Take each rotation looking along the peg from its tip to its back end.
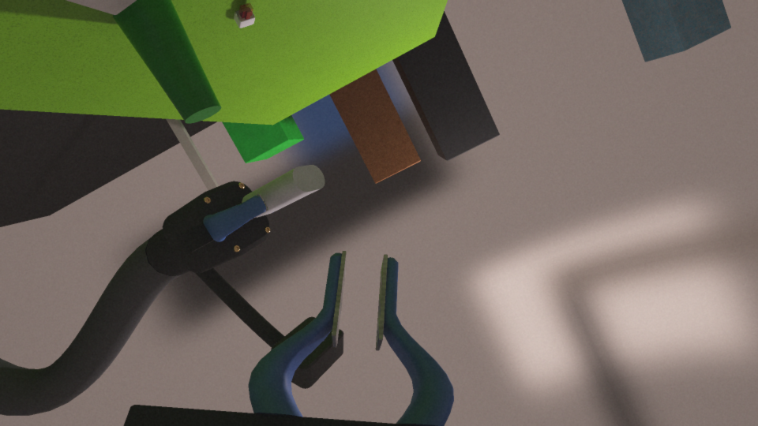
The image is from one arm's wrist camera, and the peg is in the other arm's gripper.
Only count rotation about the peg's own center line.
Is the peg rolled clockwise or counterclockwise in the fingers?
clockwise
